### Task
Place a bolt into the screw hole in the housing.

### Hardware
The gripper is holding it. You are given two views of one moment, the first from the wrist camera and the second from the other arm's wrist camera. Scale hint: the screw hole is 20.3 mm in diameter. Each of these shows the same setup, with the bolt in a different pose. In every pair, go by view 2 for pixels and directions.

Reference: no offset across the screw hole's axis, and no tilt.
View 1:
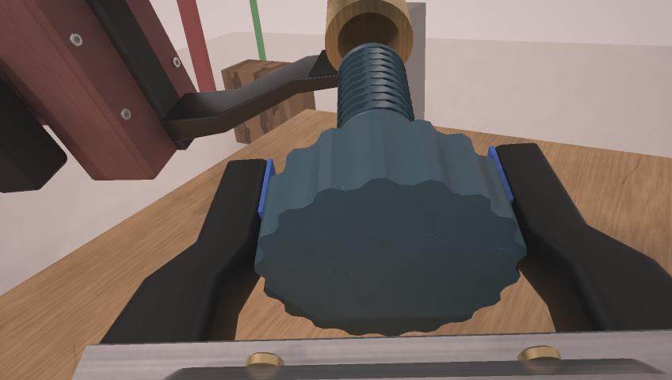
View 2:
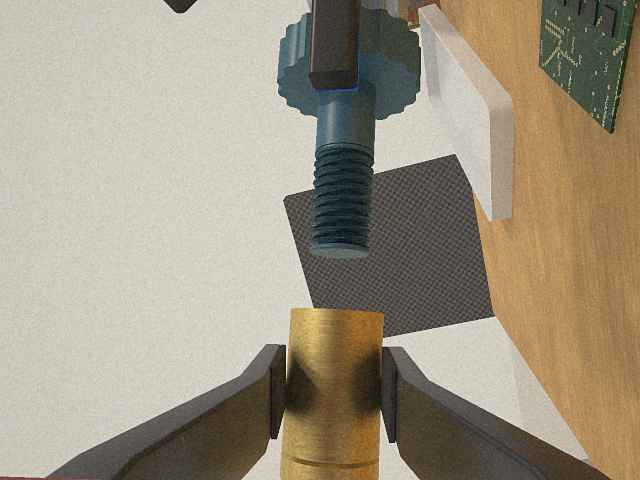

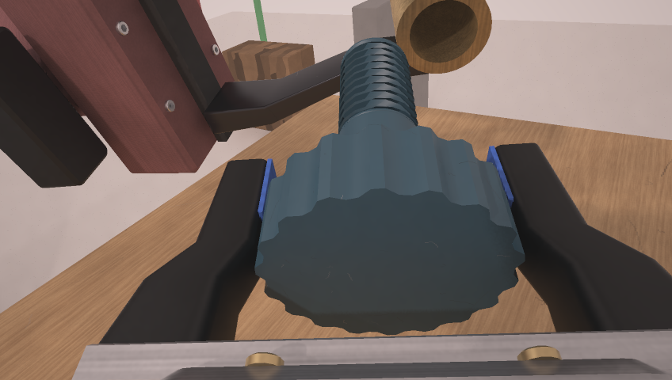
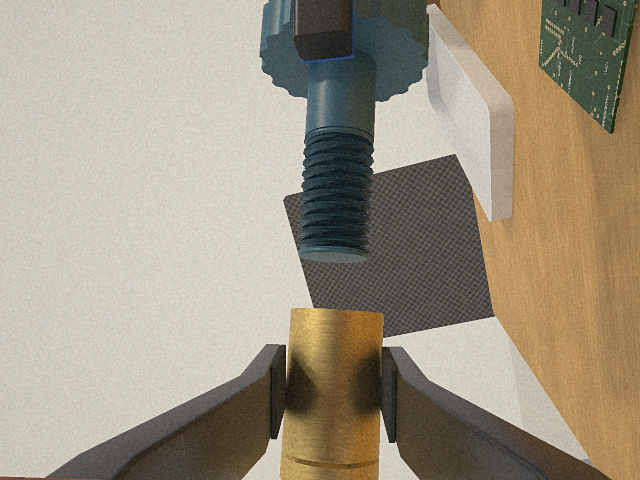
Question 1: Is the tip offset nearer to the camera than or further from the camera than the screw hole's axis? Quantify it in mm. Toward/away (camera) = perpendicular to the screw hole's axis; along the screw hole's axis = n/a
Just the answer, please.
nearer, 22 mm
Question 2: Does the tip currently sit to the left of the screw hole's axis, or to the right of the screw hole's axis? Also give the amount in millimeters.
left, 2 mm
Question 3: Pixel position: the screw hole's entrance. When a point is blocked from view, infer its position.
(336, 311)
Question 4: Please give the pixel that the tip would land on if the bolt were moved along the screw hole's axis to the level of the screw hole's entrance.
(331, 307)
